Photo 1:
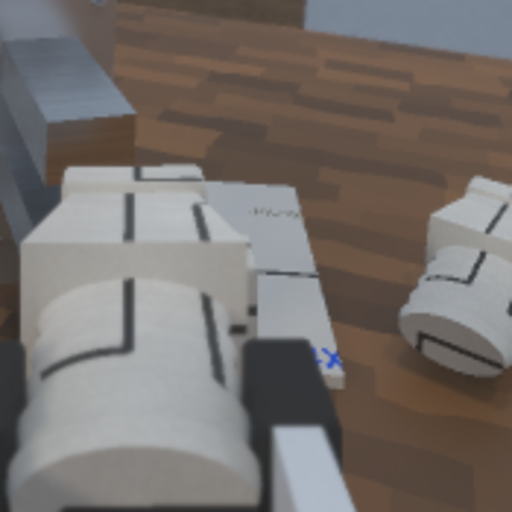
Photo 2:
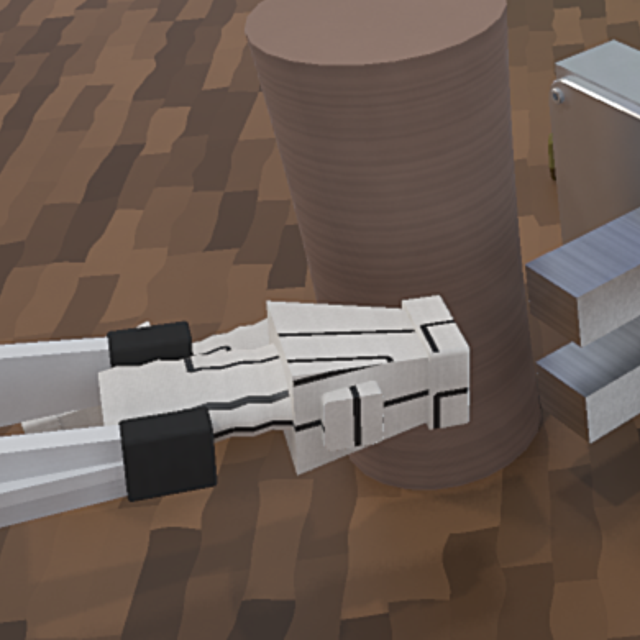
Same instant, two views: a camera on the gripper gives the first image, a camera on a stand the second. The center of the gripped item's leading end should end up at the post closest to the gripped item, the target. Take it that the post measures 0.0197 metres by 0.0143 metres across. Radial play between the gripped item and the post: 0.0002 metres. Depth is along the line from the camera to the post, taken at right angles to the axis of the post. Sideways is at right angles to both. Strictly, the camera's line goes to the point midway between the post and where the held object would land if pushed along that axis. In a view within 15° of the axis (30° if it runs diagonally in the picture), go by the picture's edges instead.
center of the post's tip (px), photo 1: (91, 149)
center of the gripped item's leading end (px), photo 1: (133, 219)
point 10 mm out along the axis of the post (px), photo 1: (104, 171)
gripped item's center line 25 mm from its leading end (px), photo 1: (133, 284)
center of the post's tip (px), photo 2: (552, 305)
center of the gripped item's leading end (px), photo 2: (453, 358)
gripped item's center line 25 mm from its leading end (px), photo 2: (340, 376)
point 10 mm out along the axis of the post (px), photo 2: (518, 323)
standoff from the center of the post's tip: 28.2 mm
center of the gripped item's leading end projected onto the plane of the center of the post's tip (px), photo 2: (552, 305)
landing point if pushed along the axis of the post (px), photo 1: (91, 149)
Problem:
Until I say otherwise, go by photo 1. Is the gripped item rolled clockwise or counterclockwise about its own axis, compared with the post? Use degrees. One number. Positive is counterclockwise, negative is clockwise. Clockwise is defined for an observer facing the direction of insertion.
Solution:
2
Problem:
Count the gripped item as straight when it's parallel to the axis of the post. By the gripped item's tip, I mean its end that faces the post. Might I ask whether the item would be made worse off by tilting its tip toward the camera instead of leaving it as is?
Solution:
No
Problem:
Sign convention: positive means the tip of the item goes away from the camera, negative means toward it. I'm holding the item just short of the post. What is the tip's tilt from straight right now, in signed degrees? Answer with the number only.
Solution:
17
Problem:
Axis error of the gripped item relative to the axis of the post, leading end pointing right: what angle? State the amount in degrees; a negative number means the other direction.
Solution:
12
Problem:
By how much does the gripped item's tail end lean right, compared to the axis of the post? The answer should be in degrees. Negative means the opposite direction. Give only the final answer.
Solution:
-12
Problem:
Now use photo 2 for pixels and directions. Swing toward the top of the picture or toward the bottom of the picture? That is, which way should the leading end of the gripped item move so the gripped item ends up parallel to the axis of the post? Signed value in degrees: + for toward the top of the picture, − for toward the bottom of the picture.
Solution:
18
